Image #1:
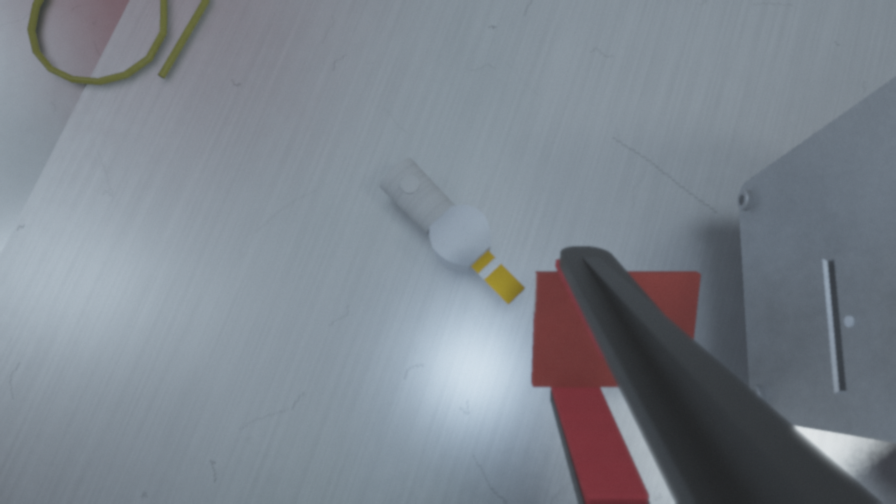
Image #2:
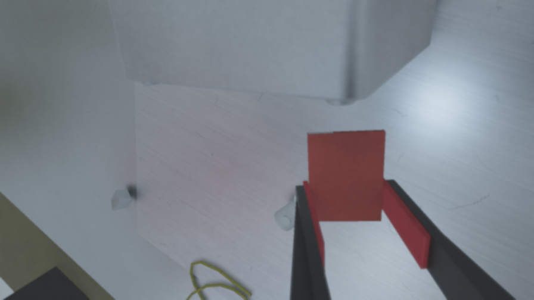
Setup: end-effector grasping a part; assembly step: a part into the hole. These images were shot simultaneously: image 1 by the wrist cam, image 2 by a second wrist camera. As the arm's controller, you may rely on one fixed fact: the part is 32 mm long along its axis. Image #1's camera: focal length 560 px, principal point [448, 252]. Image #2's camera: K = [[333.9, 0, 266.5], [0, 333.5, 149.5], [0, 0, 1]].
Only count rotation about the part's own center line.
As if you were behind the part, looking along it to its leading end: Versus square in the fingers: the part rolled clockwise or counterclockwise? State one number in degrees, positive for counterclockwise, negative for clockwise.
6
